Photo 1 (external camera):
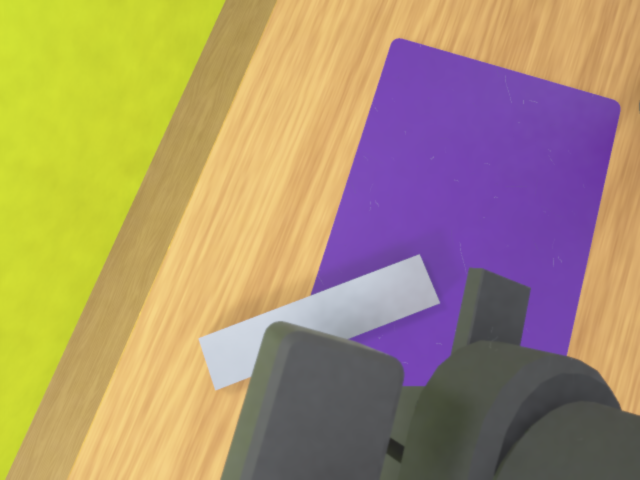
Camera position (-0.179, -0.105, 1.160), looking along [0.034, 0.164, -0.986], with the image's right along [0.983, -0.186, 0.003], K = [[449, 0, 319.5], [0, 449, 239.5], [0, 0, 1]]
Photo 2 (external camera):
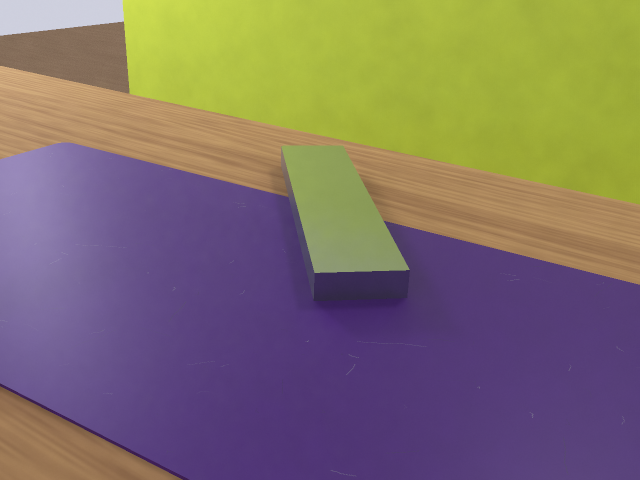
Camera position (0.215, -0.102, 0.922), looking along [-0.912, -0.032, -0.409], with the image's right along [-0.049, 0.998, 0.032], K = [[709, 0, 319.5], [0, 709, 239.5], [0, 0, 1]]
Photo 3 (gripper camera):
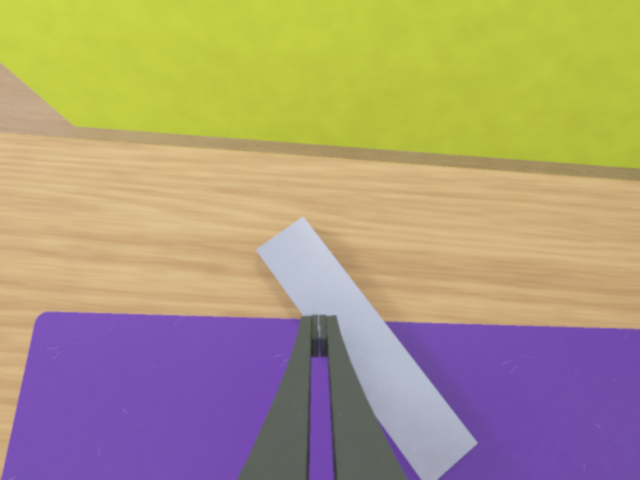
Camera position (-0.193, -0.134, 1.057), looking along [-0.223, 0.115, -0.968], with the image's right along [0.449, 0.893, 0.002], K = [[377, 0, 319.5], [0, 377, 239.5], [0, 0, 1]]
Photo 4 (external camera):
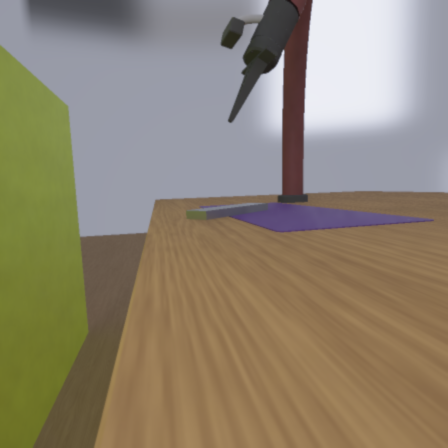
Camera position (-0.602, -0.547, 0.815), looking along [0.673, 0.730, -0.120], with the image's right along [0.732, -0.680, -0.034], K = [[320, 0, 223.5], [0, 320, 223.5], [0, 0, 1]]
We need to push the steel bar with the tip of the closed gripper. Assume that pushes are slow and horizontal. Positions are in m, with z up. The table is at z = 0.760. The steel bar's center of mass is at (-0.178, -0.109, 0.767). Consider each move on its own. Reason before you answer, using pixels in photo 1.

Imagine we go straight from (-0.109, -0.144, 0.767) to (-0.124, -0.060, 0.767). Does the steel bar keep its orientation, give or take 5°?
Center of mass: (320, 320)
Path: (407, 346) to (370, 253)
Looking along the push, its line passes 0.062 m right of the center of mass.
Pushing on the right turns it counterclockwise.
Answer: No

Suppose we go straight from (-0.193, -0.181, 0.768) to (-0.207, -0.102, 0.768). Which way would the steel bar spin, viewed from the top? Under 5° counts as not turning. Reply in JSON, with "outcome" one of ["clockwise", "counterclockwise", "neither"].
Center of mass: (320, 320)
Path: (318, 410) to (285, 319)
Looking along the push, its line passes 0.027 m left of the center of mass.
Pushing on the left turns it clockwise.
Answer: {"outcome": "clockwise"}

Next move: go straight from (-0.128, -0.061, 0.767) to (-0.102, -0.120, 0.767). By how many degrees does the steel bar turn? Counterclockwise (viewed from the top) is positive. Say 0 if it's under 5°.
Center of mass: (320, 320)
Path: (365, 255) to (409, 316)
Looking along the push, its line passes 0.065 m left of the center of mass.
Pushing on the left turns it clockwise.
Answer: -26

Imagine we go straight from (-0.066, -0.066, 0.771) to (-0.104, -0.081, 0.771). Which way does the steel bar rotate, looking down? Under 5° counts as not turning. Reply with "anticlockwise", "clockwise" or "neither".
Center of mass: (320, 320)
Path: (437, 247) to (397, 272)
The line of the push goes through the center of mass.
That leaves almost no lever to turn it.
Answer: neither

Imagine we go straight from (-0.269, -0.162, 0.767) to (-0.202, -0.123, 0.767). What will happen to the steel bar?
Center of mass: (320, 320)
Path: (225, 403) to (296, 342)
Looking along the push, its line passes 0.001 m right of the center of mass.
The fingertip meets that side 70° from head-on, so it slides along it, and the force ends up left of the center of mass.
That turns it clockwise.
Answer: It slides, and turns clockwise by about 10° (seen from above).
